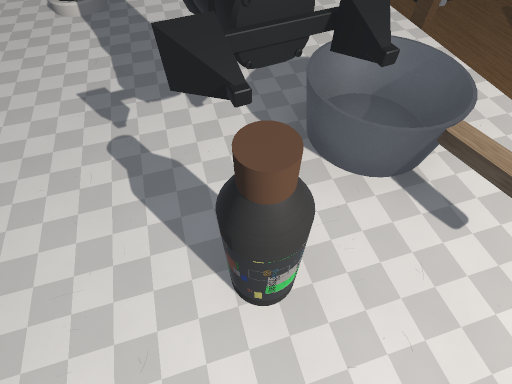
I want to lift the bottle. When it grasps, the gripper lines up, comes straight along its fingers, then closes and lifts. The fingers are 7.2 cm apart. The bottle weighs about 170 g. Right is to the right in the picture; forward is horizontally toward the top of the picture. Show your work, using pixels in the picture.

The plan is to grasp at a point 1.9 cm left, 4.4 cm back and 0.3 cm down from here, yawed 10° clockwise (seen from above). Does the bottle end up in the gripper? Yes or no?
Open fingertips: [198, 164] and [371, 132]
Their height above the table: 14.0 cm
Way in: clear.
The fingers overlap it by 1.5 cm from their tips.
Width at the pads: 2.7 cm
Once gripped, the pads press on it head-on.
Weight: about 170 g
Center of mass: [264, 238]
The pads can hold that.
Answer: Yes
